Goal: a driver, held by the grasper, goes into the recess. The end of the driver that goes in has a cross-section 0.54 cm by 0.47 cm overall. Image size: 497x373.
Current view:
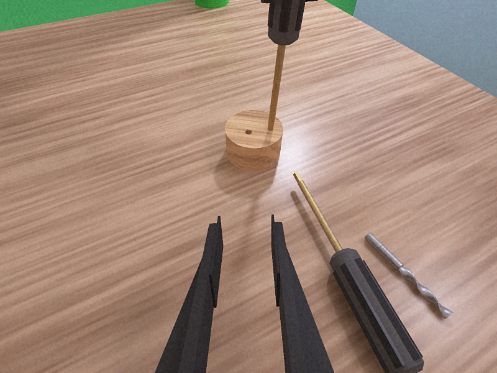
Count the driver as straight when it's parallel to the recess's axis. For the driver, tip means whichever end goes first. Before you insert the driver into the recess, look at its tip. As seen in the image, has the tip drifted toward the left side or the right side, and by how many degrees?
The left side, 2.3 degrees
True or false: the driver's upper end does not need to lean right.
true
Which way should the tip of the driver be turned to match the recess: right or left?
Right
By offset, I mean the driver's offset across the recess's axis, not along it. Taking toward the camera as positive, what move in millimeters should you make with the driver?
3.2 mm
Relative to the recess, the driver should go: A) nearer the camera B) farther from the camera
A
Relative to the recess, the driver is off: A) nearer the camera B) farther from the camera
B
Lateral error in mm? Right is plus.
19.0 mm
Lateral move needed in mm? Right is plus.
-19.0 mm
